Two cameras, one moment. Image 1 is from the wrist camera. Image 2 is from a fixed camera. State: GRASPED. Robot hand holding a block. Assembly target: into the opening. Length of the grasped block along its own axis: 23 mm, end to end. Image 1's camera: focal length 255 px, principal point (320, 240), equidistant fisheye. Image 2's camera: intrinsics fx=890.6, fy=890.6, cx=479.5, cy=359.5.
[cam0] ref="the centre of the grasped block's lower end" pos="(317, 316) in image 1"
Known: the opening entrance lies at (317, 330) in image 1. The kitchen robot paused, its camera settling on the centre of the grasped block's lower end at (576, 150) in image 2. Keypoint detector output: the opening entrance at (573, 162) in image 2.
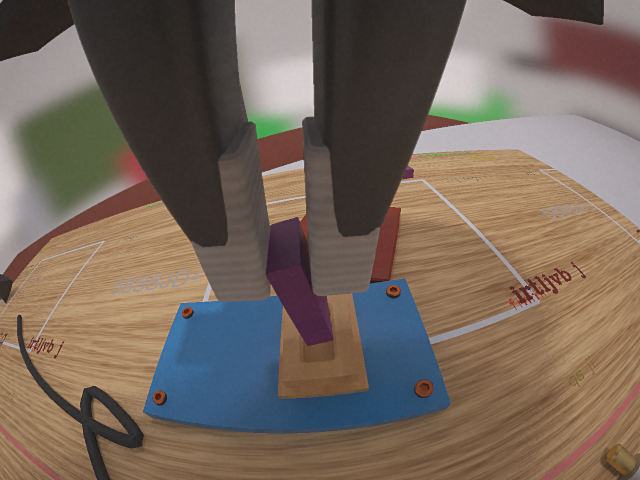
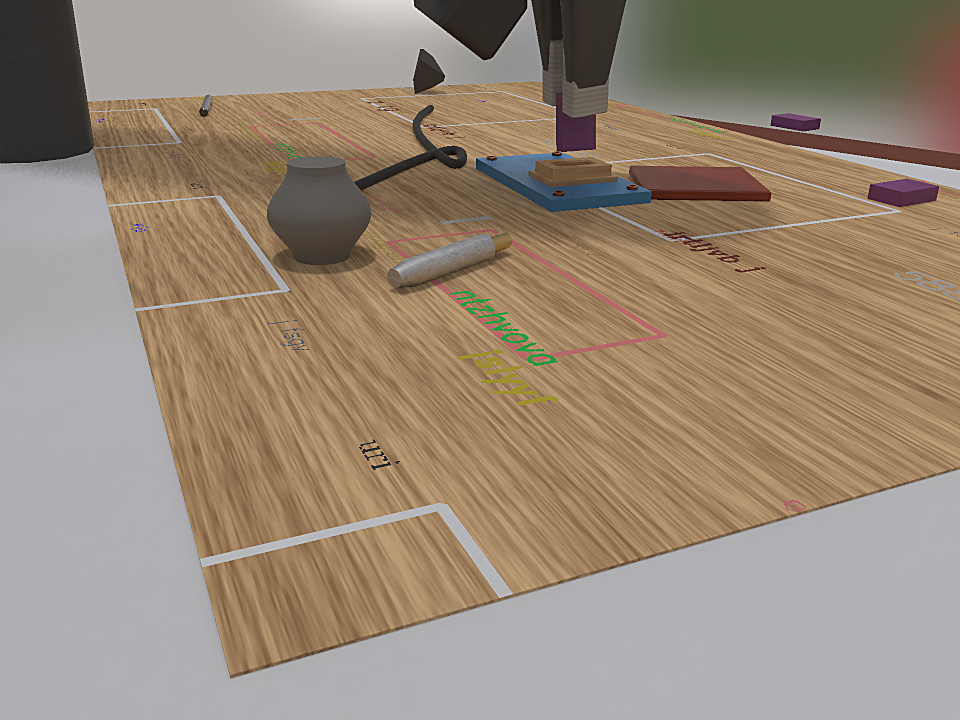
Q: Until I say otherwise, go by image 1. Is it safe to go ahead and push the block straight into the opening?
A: Not yet. Swing the block's back end 7.4° right, pivoting on its lower end. Twist it 3.0° clockwise, as seen from its back end. Move the block 1 mm left. Then push it straight in.
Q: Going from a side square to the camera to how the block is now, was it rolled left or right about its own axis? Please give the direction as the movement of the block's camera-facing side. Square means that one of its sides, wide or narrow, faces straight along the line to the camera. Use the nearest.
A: Left
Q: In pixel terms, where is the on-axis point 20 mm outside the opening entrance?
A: (302, 273)
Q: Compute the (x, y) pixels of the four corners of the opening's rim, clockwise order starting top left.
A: (302, 307), (329, 304), (334, 358), (302, 361)
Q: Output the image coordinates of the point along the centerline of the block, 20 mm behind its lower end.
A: (288, 252)
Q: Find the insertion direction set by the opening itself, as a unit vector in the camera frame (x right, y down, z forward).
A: [0.13, 0.81, 0.57]
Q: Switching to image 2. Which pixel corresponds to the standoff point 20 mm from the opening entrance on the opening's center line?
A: (576, 112)
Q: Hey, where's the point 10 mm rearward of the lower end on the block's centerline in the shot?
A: (575, 124)
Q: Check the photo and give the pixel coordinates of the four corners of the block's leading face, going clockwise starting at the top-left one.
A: (555, 151), (588, 148), (596, 149), (563, 152)
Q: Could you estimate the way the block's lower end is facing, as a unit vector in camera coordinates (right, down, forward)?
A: [0.04, 0.95, 0.30]
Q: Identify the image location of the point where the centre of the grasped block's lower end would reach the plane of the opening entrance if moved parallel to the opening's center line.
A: (575, 163)
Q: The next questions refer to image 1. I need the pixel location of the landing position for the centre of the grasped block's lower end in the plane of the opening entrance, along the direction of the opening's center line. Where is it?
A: (320, 328)
